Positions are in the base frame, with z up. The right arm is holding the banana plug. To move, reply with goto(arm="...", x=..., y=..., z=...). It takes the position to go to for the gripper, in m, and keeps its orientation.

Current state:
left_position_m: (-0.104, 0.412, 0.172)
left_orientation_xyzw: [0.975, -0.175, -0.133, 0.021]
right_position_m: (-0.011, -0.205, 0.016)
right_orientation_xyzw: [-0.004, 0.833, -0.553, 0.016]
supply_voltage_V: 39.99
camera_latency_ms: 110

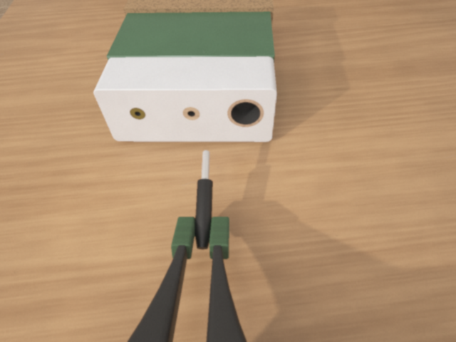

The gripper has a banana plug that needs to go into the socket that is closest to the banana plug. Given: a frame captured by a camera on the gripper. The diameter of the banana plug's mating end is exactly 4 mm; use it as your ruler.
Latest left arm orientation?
[0.975, -0.175, -0.133, 0.021]
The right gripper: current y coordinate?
-0.205
